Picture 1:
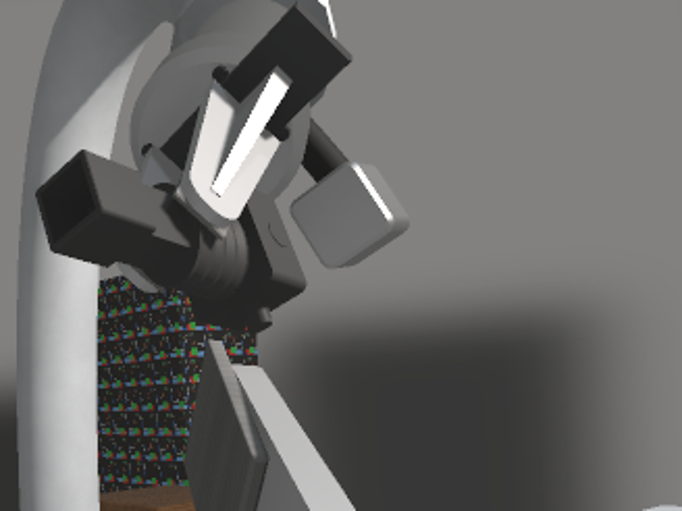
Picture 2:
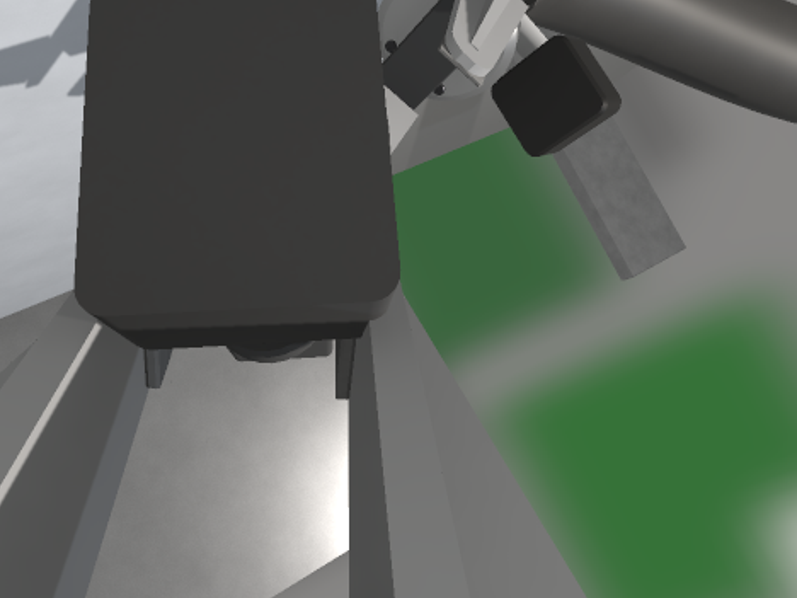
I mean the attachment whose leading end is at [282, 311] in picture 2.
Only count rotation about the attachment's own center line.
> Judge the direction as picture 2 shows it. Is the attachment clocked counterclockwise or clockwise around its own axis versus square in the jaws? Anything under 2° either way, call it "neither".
Counterclockwise
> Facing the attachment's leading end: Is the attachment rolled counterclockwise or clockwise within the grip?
Clockwise
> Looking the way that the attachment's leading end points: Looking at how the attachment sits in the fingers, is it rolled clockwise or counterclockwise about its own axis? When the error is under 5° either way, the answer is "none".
Counterclockwise
